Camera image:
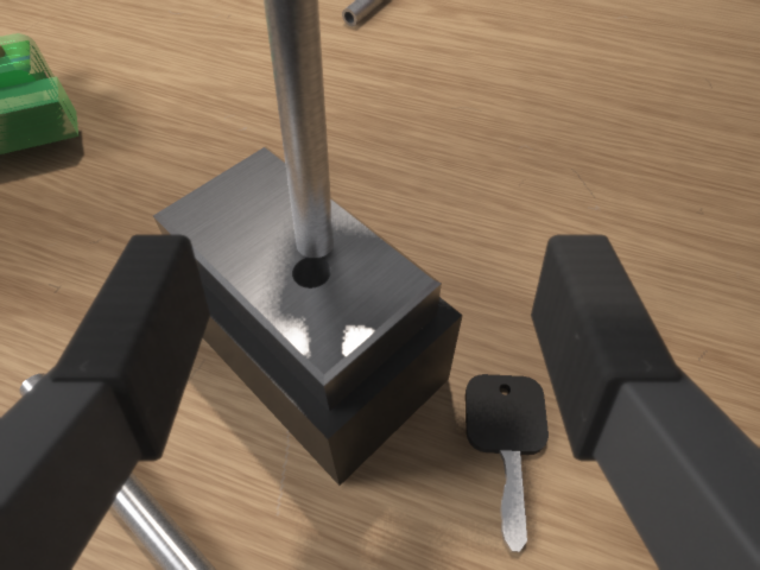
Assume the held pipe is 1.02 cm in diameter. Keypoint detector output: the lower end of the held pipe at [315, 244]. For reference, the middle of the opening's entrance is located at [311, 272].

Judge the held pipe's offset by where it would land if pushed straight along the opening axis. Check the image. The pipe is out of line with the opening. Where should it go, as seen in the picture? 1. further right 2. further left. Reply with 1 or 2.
2

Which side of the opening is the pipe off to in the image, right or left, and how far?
Right, 2.2 mm

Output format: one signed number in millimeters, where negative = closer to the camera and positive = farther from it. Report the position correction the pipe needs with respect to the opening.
-8.6

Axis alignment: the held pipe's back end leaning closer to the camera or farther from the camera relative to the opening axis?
Farther

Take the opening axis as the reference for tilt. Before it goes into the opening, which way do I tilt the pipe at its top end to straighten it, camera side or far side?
Camera side

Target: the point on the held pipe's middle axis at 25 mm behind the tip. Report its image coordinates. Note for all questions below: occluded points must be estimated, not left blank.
[307, 171]

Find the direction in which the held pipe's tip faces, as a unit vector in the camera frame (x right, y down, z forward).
[-0.02, 0.65, 0.76]

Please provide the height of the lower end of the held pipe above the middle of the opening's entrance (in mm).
0.7

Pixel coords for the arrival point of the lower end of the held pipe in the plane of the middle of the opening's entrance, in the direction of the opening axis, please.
[315, 245]

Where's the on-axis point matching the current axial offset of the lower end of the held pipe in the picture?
[311, 270]

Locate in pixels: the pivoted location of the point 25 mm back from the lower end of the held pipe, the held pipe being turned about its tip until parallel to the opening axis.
[304, 178]
